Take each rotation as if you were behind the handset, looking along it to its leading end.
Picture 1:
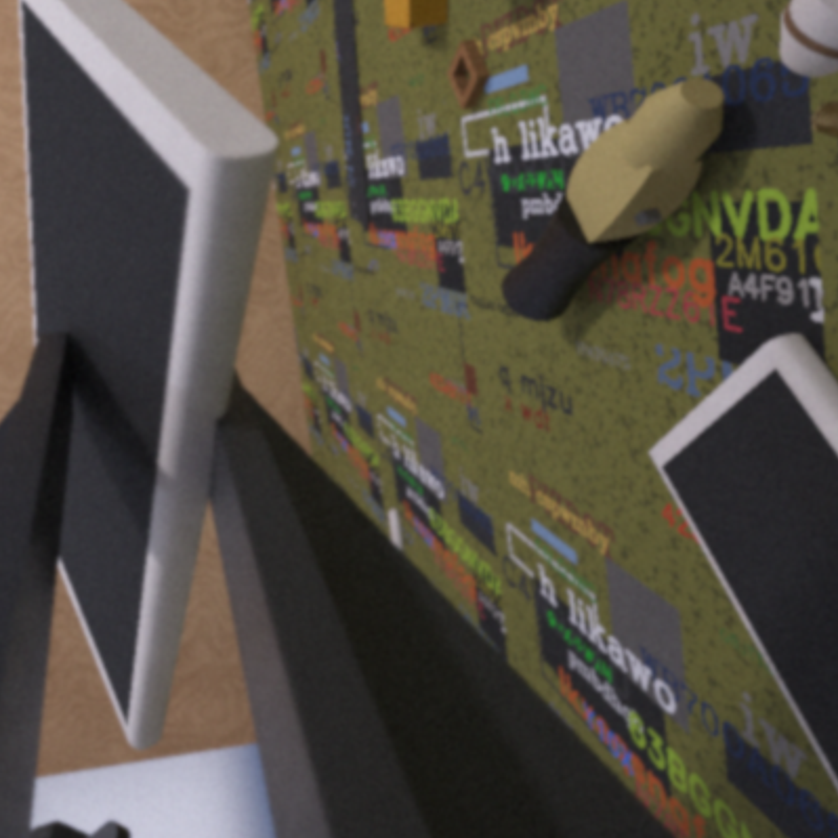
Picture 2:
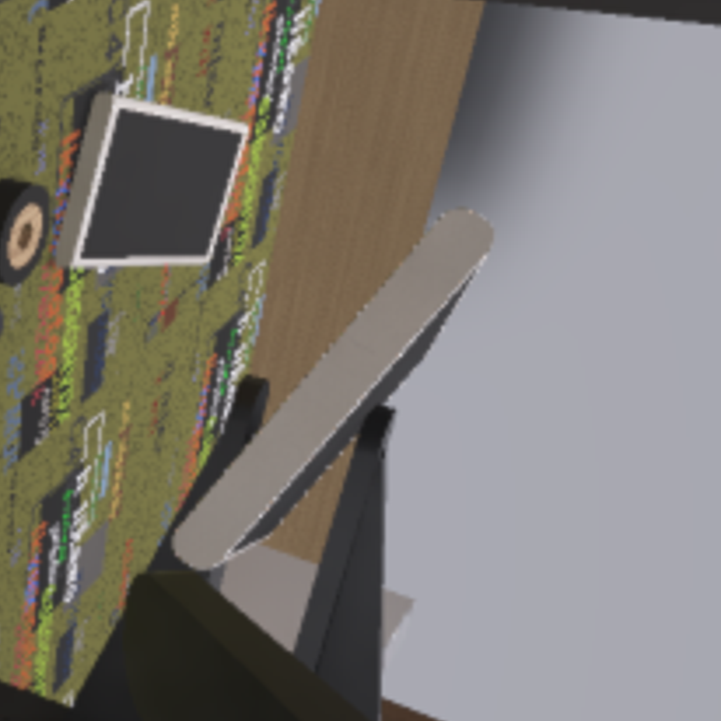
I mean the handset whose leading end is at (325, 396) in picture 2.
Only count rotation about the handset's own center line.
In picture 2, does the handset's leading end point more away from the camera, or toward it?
Toward
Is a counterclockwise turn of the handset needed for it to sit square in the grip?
No
